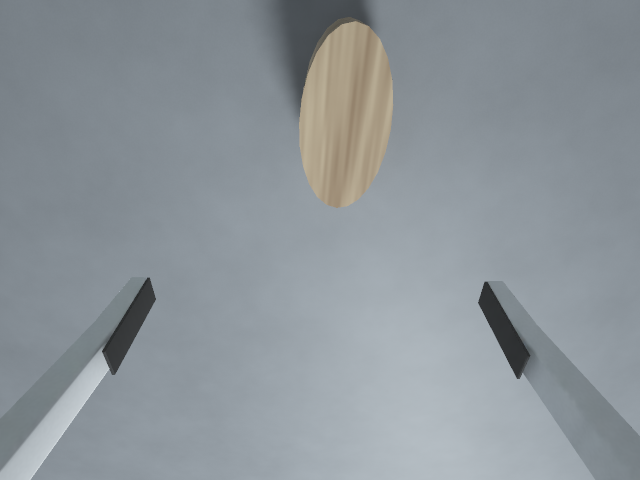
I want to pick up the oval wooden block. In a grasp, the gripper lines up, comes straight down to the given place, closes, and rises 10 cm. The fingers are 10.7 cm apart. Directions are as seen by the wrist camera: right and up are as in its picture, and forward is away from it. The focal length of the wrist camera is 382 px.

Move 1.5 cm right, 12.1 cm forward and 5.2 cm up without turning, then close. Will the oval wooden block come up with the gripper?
No.

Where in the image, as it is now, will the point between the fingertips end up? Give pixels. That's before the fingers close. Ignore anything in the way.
(342, 185)

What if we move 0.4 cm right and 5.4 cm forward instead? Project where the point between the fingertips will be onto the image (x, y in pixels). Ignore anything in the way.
(326, 274)

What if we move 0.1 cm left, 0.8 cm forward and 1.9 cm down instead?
(314, 341)

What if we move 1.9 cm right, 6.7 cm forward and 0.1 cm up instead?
(356, 271)

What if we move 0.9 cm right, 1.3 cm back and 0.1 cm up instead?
(346, 294)

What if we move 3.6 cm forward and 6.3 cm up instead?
(318, 130)

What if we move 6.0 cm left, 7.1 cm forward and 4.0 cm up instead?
(200, 194)

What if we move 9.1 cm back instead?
(310, 425)

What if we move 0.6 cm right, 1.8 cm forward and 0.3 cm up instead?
(333, 275)
